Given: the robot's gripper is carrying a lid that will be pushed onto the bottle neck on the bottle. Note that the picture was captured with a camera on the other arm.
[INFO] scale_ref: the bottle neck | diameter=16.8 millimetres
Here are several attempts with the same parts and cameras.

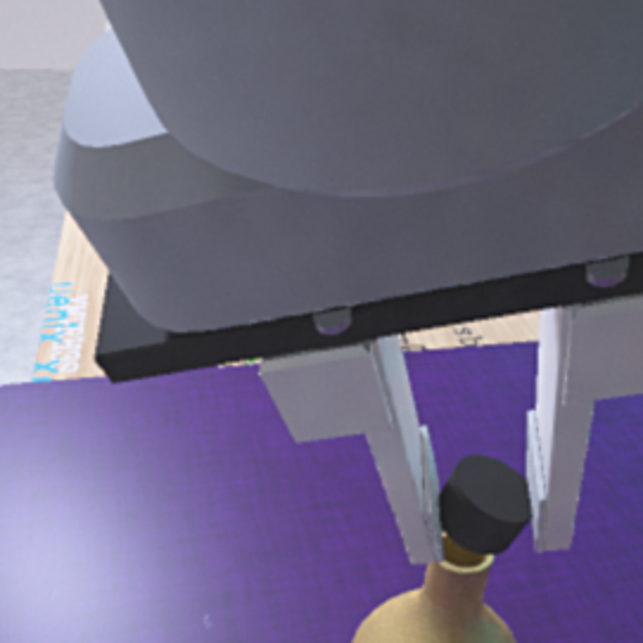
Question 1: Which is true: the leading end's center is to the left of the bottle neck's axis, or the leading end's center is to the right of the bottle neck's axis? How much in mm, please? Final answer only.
1 mm right

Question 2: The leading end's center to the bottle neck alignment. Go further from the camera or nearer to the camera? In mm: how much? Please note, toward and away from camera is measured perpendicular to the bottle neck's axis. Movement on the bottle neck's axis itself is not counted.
5 mm further
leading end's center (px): (472, 522)
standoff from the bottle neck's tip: 14 mm

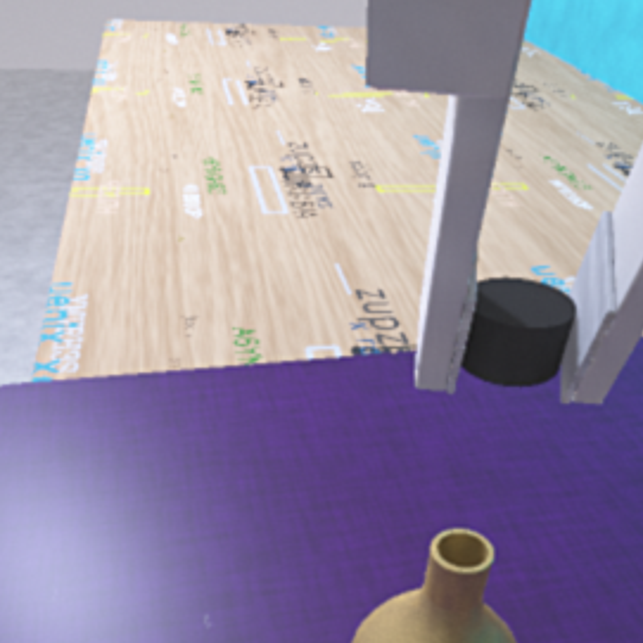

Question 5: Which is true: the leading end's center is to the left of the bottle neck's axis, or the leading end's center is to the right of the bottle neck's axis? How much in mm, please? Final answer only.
0 mm

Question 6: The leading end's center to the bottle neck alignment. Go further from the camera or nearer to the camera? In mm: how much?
0 mm
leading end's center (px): (506, 360)
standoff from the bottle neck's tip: 54 mm
